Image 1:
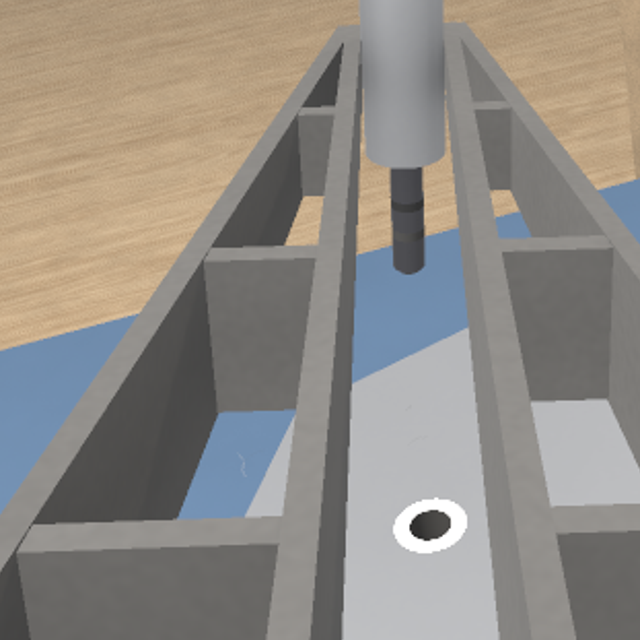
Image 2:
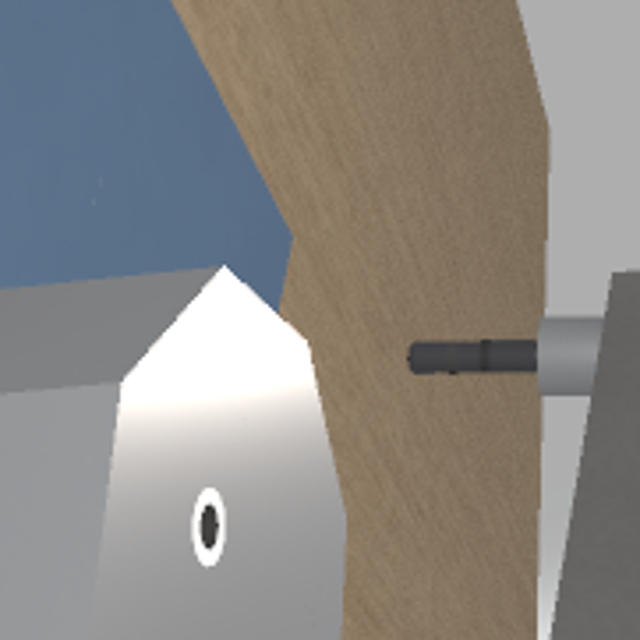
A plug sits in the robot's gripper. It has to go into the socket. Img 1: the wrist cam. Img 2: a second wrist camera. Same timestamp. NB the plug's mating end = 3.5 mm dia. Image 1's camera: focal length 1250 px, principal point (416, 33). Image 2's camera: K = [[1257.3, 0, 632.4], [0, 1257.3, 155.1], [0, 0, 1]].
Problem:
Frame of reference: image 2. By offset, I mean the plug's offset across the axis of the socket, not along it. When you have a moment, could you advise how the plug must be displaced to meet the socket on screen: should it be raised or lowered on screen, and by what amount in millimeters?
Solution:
Lowered, 15 mm

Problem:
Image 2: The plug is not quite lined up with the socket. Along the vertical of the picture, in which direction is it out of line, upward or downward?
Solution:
Upward

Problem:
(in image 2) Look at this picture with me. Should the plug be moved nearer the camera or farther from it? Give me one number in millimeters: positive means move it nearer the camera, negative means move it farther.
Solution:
+16 mm

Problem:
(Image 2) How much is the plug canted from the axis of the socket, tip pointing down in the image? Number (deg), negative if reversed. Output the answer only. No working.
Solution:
-5
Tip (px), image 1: (409, 268)
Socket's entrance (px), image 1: (430, 525)
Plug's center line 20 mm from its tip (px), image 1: (404, 97)
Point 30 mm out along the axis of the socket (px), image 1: (382, 254)
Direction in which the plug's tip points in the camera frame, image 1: [0.03, 0.94, 0.34]
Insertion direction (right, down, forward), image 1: [0.14, 0.93, 0.34]
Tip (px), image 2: (409, 357)
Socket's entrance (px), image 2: (209, 526)
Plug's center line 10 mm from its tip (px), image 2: (503, 356)
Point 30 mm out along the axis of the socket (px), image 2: (527, 499)
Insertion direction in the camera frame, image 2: [-0.99, 0.11, 0.08]
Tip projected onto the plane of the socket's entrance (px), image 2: (269, 370)
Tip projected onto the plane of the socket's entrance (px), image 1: (429, 387)
